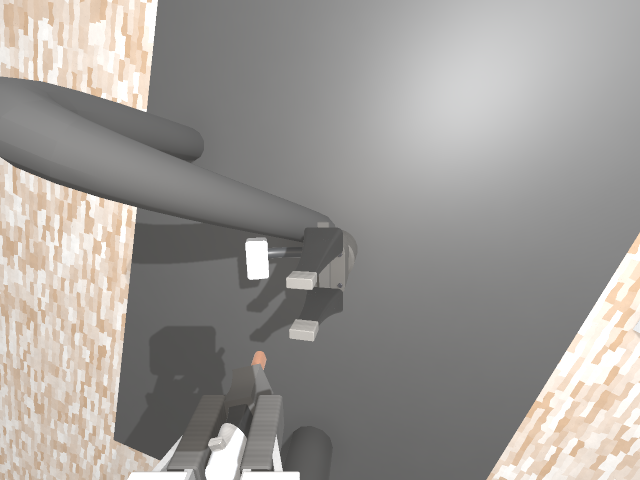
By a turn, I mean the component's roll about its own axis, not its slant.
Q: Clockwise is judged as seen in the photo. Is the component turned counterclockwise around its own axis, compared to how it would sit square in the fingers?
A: Yes
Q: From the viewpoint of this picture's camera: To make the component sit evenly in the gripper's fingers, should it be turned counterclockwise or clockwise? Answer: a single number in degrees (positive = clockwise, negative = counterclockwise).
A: 15
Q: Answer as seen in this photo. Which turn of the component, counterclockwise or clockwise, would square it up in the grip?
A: Clockwise
